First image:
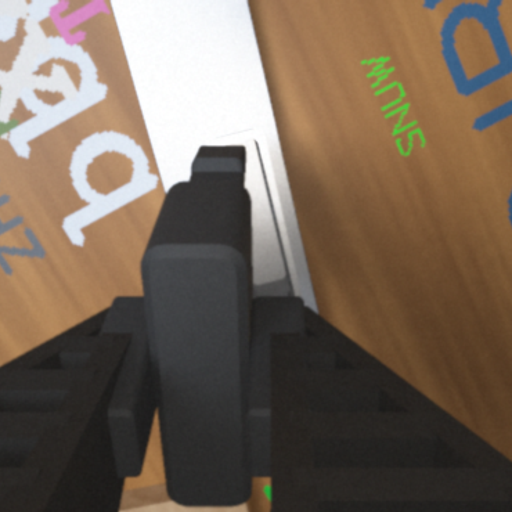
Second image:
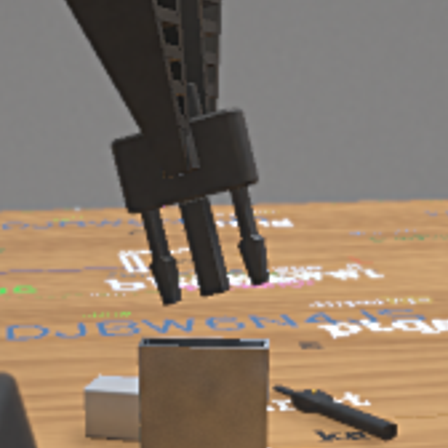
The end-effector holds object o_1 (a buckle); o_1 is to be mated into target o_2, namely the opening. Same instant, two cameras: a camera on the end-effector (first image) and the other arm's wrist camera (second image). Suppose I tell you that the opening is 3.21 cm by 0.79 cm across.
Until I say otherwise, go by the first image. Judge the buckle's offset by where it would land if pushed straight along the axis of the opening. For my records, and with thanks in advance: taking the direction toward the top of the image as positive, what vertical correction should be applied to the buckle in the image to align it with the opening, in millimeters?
-1.7 mm
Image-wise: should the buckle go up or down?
Down
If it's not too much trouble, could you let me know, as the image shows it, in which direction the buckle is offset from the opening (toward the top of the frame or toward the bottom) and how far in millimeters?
Toward the top of the frame, 1.7 mm
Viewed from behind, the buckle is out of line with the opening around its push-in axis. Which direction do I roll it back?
Counterclockwise
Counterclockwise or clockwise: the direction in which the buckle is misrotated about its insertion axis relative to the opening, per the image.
clockwise
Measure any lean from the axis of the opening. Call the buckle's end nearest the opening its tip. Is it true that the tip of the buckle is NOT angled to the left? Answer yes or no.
yes
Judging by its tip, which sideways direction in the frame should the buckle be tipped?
Left
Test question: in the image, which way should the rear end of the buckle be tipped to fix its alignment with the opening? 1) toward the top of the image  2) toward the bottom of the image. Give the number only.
1
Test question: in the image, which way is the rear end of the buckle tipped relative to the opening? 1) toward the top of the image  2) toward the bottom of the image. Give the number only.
2
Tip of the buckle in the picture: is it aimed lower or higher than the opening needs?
higher
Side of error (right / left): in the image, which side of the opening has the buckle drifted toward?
Left
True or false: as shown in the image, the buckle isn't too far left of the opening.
False
